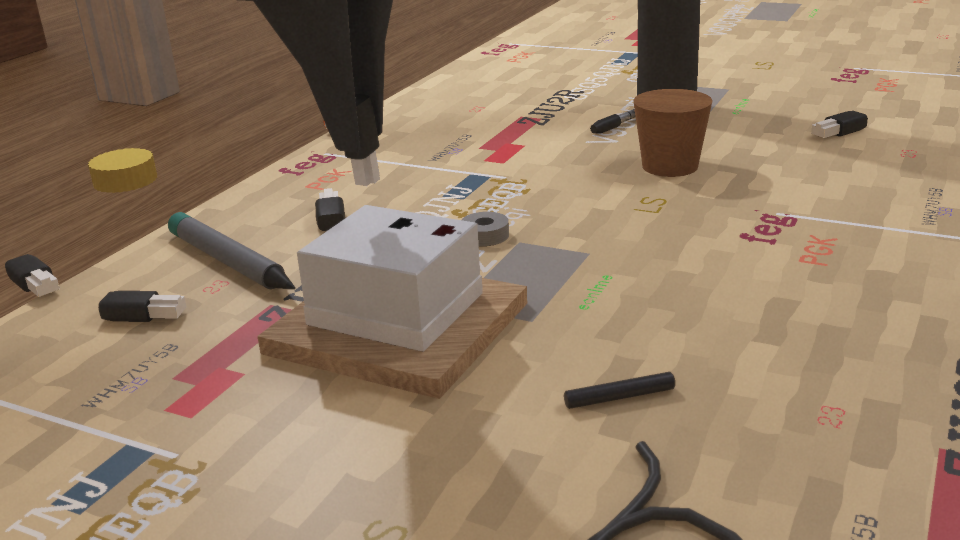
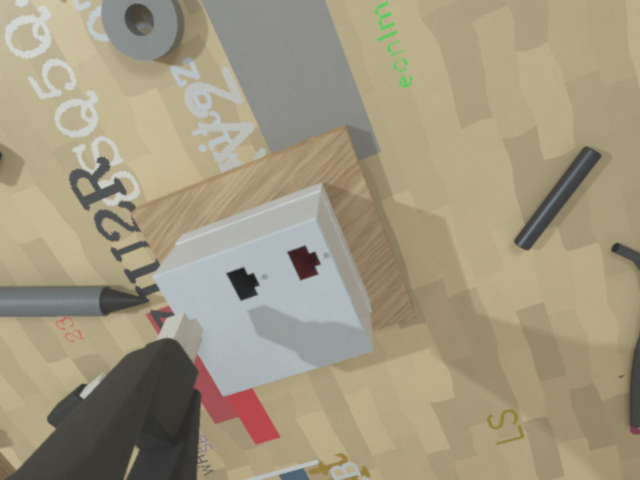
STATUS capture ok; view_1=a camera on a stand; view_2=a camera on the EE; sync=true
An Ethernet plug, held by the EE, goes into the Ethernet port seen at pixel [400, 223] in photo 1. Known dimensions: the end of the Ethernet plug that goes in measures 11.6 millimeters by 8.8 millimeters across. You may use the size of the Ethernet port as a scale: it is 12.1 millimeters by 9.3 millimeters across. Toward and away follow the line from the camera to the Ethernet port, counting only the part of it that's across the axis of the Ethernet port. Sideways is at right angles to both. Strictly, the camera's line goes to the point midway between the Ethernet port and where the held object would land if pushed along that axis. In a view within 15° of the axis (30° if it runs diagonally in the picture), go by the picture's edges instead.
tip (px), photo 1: (367, 180)
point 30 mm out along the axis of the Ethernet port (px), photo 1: (394, 164)
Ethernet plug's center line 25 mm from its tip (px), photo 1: (359, 132)
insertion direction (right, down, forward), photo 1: [0.05, 0.89, 0.45]
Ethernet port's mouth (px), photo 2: (242, 284)
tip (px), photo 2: (184, 328)
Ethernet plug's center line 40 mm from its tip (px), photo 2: (144, 429)
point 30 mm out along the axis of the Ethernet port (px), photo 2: (223, 332)
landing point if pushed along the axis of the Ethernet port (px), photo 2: (200, 297)
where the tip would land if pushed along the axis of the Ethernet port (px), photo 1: (371, 218)
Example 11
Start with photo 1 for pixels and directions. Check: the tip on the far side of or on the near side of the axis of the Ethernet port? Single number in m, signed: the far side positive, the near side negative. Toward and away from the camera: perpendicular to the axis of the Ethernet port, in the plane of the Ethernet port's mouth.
+0.0095
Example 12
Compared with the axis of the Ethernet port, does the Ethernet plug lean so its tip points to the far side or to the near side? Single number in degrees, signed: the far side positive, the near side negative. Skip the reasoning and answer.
+4
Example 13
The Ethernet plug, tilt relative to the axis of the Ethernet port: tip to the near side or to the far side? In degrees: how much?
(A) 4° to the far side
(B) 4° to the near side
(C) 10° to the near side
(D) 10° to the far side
A
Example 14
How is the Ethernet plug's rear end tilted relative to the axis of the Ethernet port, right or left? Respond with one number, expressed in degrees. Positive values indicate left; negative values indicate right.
+3
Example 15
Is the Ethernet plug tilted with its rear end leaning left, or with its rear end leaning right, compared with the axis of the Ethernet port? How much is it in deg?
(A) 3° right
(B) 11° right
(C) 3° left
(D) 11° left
C
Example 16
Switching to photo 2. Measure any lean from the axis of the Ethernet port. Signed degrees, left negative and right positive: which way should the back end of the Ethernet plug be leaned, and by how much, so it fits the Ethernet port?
-4°
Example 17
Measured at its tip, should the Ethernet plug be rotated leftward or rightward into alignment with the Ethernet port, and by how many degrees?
Rightward, 4°
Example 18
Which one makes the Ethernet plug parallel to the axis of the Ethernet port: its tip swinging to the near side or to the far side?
far side
